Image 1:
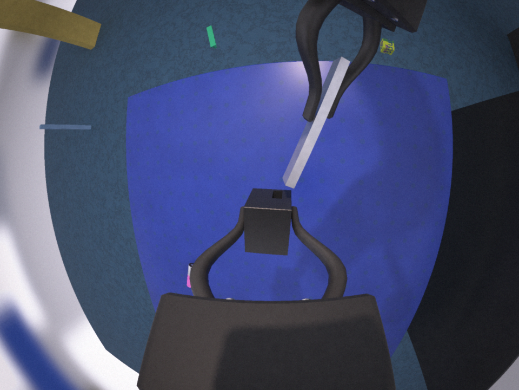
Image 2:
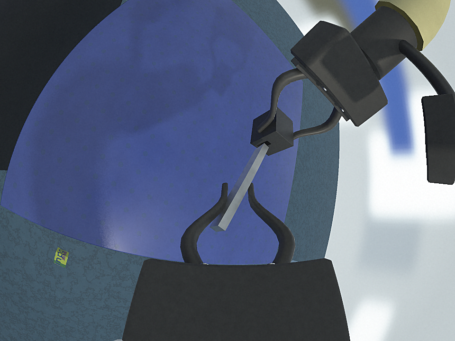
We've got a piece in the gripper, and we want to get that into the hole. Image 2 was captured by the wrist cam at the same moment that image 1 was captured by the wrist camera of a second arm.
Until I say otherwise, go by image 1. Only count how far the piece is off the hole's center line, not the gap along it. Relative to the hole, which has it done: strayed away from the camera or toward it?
toward
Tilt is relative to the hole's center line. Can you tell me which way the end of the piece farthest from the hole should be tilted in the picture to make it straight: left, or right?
Left
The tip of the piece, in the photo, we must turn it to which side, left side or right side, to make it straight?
right
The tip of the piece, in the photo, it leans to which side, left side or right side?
left
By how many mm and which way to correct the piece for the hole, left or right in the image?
7.8 mm left
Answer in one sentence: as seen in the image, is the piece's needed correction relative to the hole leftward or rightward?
Its needed correction is leftward.
